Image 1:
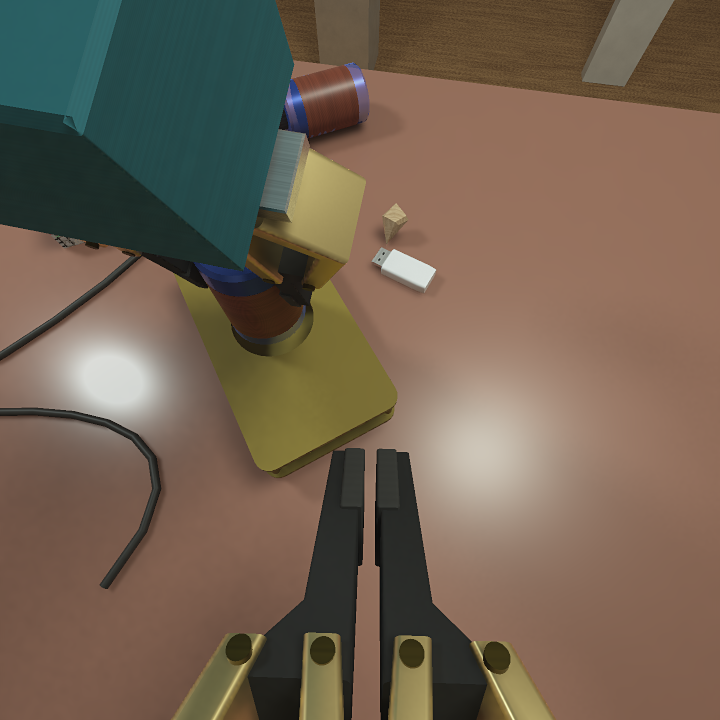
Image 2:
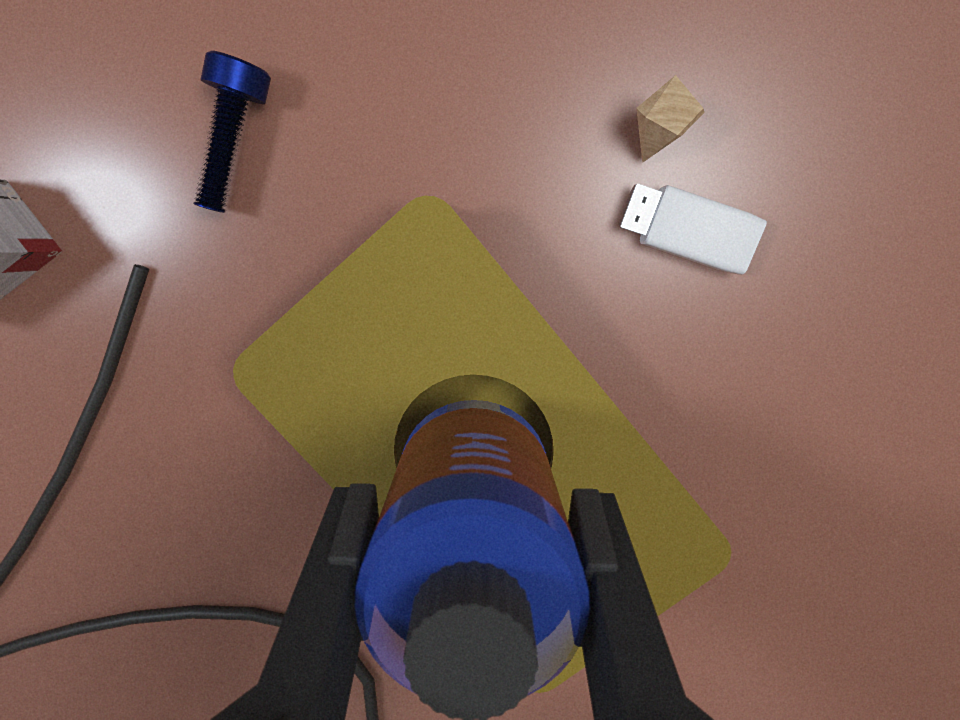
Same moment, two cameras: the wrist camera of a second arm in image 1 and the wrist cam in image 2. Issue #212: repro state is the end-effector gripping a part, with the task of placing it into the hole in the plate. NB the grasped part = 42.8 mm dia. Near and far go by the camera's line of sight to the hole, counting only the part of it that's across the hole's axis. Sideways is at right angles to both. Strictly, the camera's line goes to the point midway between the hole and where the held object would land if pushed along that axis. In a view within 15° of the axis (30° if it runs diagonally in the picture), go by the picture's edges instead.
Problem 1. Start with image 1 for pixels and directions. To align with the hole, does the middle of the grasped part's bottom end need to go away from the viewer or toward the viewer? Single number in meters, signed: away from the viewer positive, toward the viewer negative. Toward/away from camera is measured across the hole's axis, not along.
0.0011

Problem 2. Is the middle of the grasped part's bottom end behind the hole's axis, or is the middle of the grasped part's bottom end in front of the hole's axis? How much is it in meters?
In front, 0.0011 m

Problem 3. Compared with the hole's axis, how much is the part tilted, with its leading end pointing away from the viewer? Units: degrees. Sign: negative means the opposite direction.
0
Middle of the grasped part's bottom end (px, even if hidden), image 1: x=269, y=312
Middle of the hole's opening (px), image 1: x=272, y=318
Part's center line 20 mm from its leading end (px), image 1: x=261, y=294
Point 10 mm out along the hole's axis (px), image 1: x=269, y=310
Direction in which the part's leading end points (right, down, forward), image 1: [0.00, 0.40, 0.92]
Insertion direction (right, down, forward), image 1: [0.00, 0.40, 0.91]
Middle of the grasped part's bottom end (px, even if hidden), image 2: x=474, y=467
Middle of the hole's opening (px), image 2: x=473, y=452
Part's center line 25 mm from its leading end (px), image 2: x=473, y=507
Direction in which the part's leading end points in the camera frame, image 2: [0.02, -0.20, 0.98]
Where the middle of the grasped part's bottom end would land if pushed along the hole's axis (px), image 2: x=474, y=456
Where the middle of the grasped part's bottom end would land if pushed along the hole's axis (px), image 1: x=272, y=320
